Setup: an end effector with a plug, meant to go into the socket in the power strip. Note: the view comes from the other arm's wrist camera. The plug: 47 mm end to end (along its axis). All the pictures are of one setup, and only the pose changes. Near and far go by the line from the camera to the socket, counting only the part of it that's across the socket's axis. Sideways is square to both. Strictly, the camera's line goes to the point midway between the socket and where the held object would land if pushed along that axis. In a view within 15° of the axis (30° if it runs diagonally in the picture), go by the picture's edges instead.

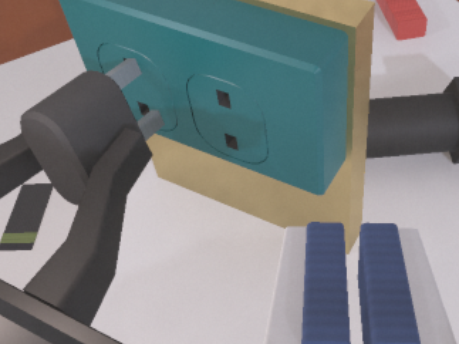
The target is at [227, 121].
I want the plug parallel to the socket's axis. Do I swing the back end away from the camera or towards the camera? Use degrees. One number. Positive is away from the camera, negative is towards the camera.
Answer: 7.5

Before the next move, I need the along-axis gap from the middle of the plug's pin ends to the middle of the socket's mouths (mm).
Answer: 2.2 mm

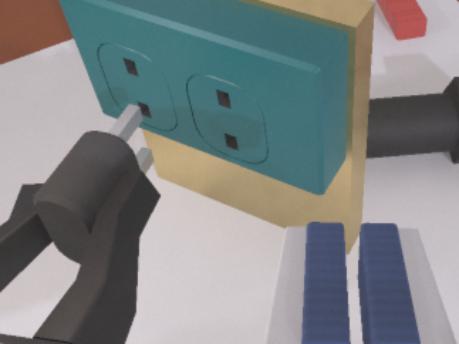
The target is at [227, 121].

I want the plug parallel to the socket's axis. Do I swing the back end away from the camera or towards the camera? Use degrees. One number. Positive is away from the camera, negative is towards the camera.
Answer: 5.7

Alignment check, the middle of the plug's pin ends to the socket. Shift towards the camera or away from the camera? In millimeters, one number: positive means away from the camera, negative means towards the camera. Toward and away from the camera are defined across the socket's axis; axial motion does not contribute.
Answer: -14.6

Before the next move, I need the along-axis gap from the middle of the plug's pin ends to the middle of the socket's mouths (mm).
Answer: 18.1 mm

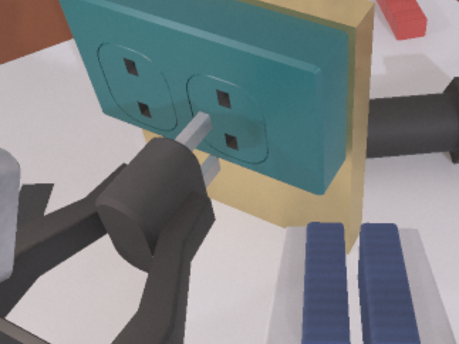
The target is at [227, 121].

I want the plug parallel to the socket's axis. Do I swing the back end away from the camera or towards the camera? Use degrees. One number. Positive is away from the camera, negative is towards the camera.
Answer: 0.0

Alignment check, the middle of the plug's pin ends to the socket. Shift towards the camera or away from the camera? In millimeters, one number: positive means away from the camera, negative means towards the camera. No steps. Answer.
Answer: 0.0

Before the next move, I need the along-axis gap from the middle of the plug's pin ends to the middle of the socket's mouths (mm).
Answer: 10.8 mm

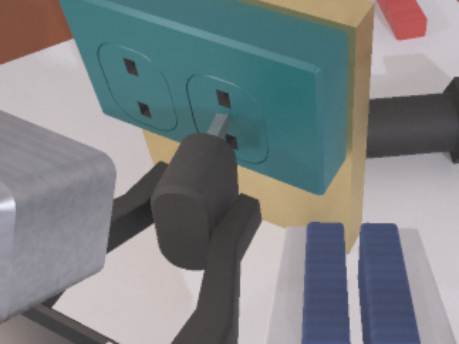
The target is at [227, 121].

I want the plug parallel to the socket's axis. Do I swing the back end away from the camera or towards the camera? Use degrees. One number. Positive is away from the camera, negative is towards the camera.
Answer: 17.5

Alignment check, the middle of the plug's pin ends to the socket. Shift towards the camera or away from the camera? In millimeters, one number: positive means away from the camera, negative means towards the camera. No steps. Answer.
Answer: -8.7

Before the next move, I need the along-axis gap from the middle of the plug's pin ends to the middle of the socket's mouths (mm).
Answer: 2.9 mm

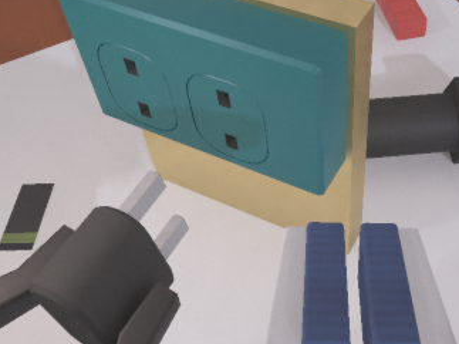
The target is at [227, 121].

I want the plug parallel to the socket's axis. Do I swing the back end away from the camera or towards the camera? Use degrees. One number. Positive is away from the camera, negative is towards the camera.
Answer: -2.2

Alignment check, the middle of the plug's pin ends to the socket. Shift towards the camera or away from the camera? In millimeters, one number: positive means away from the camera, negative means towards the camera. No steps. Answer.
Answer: 5.8

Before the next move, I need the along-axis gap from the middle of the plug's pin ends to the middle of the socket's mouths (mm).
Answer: 41.1 mm

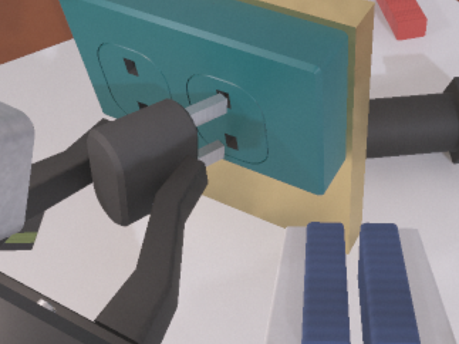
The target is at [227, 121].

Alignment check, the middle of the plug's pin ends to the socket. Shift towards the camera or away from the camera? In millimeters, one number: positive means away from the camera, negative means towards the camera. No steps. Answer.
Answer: 0.3

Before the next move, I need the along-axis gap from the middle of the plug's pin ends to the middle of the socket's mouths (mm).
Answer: 3.1 mm

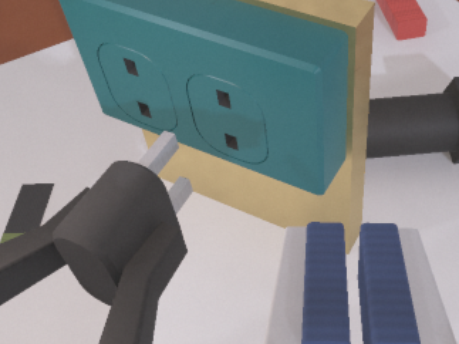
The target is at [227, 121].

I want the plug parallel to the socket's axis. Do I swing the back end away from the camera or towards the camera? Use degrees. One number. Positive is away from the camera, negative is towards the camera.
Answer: 1.7

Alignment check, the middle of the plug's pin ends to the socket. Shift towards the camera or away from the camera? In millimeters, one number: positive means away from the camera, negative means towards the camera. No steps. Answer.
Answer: 4.8

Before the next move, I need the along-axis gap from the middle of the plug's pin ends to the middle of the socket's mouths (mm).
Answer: 27.6 mm
